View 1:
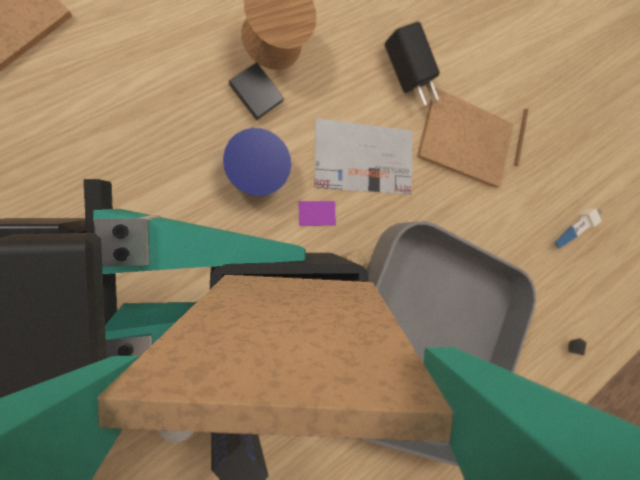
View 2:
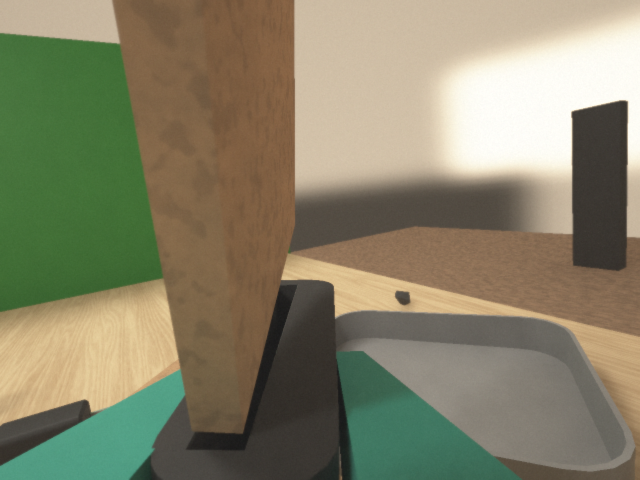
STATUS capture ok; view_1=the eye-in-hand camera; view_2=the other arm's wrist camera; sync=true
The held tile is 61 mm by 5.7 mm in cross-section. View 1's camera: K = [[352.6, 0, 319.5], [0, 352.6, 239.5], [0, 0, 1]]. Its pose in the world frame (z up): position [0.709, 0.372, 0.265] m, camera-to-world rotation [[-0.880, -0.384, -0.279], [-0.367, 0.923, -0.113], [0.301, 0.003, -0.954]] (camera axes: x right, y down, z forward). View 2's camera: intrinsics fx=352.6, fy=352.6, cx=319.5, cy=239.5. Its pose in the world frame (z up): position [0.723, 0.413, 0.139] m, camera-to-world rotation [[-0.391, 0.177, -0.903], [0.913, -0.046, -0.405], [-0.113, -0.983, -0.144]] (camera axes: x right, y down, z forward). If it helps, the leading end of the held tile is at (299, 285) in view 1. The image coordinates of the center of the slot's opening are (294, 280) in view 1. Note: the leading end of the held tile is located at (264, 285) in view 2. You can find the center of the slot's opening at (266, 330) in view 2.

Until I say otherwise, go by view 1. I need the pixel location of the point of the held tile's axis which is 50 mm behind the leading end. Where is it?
(291, 333)

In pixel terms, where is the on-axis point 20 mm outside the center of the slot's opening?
(305, 291)

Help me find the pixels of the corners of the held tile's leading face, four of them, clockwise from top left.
(225, 274), (372, 282), (371, 295), (225, 288)

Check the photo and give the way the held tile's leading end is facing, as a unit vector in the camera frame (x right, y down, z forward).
[-0.01, -0.14, 0.99]

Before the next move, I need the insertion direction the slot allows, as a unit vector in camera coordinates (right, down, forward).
[-0.28, -0.10, 0.95]

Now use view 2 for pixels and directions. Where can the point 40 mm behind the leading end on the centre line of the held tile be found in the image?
(254, 45)

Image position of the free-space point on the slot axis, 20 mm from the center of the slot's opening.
(262, 227)

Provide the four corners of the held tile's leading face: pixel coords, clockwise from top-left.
(274, 224), (295, 224), (242, 434), (192, 432)

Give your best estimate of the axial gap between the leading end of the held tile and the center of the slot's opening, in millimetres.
8.9 mm

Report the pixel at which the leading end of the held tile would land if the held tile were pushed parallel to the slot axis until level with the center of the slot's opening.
(266, 330)

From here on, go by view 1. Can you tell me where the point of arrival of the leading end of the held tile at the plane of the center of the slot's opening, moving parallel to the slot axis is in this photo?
(294, 280)

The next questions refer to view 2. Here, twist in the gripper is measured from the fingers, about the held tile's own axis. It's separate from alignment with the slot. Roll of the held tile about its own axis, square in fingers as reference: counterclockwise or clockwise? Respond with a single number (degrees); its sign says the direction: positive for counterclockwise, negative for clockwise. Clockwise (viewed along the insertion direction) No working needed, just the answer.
-4

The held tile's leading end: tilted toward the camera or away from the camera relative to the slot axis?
away

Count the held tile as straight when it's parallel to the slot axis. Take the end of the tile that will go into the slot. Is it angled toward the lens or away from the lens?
Away from the lens

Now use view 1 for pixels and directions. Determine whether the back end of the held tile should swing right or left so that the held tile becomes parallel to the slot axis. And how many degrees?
right, 16 degrees

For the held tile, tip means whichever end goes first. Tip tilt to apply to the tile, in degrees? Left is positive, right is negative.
+16°
